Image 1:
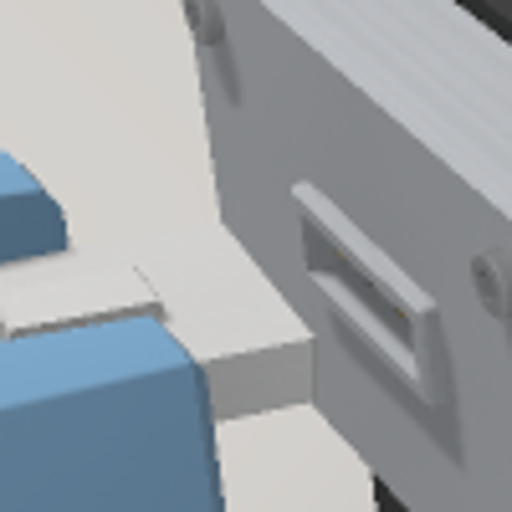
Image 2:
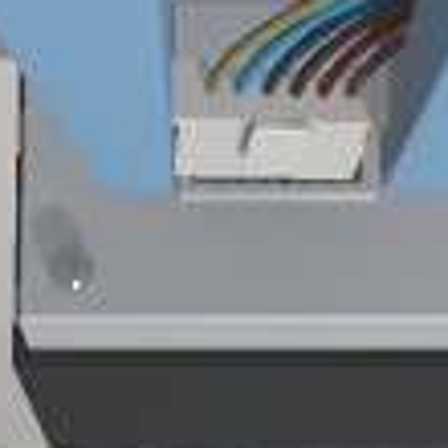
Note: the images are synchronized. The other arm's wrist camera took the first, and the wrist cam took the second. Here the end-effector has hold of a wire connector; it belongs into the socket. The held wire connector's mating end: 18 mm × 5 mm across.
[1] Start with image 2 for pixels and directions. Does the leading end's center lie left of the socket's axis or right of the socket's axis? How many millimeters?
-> Left, 1.6 mm

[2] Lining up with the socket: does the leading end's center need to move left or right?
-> Right

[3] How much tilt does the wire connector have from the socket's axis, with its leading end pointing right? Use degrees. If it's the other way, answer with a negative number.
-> -4.0

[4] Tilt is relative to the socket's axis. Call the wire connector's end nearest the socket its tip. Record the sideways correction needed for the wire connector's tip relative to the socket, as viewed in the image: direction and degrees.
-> Right, 4.0°

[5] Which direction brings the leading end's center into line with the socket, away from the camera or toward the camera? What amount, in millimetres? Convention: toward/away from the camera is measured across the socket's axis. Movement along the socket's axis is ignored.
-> Away, 2.7 mm

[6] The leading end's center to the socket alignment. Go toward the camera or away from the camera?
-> Away

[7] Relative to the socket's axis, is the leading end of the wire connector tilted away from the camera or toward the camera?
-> Away

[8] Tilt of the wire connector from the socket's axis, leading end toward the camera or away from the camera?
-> Away
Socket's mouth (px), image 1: [357, 295]
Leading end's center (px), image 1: [271, 308]
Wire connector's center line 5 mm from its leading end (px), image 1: [202, 322]
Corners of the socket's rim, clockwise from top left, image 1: [299, 211], [410, 320], [417, 383], [307, 272]
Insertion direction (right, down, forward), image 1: [0.84, -0.32, 0.44]
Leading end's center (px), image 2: [261, 154]
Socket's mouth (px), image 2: [276, 159]
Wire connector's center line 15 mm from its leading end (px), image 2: [277, 104]
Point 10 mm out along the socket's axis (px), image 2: [281, 119]
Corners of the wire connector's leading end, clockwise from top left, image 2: [173, 128], [348, 132], [349, 180], [172, 176]
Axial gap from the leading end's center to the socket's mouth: 7.2 mm
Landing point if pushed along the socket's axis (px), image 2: [258, 181]
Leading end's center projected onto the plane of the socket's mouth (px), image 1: [365, 276]
